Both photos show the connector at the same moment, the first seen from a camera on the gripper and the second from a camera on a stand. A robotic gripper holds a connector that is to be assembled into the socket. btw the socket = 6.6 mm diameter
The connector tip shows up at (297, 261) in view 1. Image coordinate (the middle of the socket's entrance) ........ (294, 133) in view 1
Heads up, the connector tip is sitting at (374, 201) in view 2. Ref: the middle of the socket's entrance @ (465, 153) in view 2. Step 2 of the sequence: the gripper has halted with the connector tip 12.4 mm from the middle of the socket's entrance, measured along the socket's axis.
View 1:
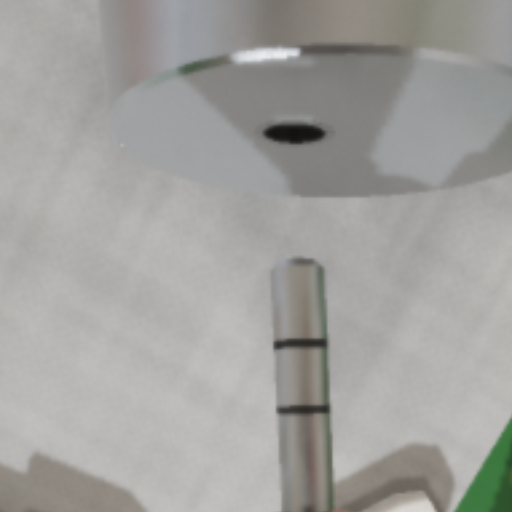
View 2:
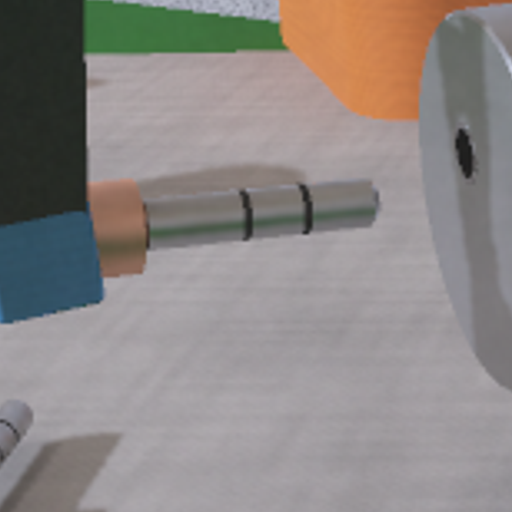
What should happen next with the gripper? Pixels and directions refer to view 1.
Tilt the connector's back end 4° farther from the camera, pivoting on its tip. Move the connector 4 mm closer to the camera. Then slide it straight in.
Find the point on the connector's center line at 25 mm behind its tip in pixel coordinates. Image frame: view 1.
(306, 476)
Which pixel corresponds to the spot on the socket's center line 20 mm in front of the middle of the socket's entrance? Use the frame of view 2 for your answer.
(314, 178)
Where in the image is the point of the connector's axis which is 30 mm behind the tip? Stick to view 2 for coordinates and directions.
(136, 226)
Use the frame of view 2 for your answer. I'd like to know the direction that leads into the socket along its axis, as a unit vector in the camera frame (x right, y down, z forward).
[0.91, -0.15, 0.39]
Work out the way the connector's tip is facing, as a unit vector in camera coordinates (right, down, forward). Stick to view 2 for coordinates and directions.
[0.90, -0.08, 0.42]
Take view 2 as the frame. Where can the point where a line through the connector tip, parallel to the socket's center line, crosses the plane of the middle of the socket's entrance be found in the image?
(466, 185)
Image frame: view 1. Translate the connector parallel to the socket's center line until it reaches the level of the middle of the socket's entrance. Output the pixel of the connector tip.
(293, 146)
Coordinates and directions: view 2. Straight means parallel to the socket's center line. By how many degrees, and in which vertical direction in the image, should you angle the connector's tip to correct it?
4° up
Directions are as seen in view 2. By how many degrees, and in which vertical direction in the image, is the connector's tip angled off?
4° down
